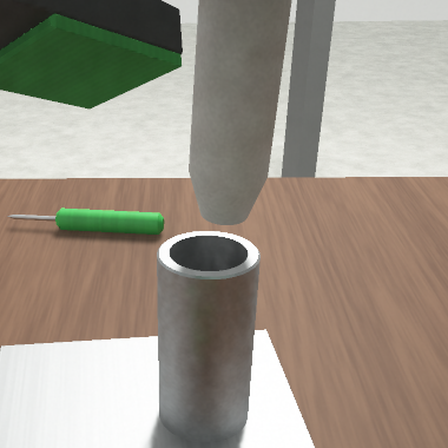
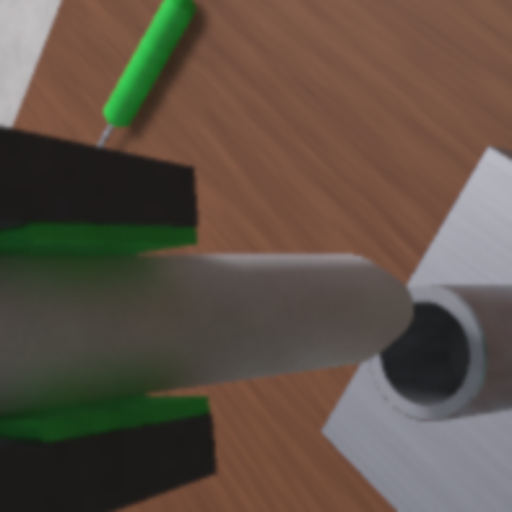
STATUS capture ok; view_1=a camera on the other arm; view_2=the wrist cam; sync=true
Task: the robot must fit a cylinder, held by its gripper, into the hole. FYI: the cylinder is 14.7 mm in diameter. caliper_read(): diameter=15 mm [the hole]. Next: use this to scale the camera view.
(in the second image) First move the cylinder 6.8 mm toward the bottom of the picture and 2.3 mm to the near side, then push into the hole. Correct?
No. Swing the cylinder's back end 5 degrees to the far side, pivoting on its leading end. Then make that move, and push it straight in.

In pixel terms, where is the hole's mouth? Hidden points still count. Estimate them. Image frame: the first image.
(208, 252)

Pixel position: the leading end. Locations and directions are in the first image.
(224, 213)

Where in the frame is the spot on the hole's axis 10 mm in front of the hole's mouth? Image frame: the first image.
(209, 203)

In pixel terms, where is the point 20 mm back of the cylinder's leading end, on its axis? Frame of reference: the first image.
(233, 112)

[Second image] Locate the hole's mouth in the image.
(422, 353)

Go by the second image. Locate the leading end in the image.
(384, 307)

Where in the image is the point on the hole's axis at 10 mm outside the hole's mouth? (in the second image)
(379, 356)

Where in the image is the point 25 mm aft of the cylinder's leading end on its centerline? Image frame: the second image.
(273, 315)

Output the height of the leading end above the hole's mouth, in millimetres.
5.1

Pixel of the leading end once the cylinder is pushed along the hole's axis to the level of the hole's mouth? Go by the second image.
(406, 306)

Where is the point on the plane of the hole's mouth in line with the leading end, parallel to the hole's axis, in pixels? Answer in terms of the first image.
(223, 237)

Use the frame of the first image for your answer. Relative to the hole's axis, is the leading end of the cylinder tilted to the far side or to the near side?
far side

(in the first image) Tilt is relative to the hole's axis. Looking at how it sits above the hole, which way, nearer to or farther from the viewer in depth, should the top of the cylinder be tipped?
Away from the viewer
